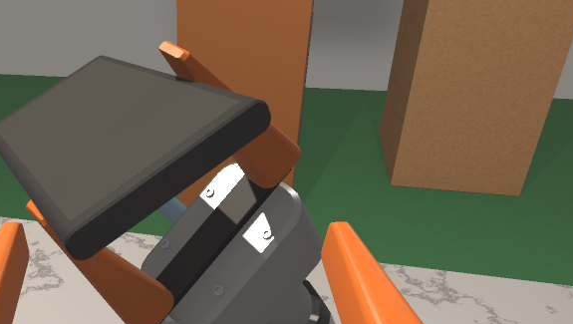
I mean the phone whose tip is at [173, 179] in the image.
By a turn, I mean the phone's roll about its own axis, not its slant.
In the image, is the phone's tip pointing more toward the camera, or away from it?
Toward

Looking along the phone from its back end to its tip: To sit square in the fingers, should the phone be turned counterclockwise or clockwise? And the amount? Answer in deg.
16.2° clockwise

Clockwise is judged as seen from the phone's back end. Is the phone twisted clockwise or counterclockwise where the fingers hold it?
Counterclockwise

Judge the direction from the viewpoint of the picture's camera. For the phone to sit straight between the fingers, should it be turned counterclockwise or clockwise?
Counterclockwise

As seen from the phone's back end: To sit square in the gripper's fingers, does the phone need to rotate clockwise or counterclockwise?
Clockwise
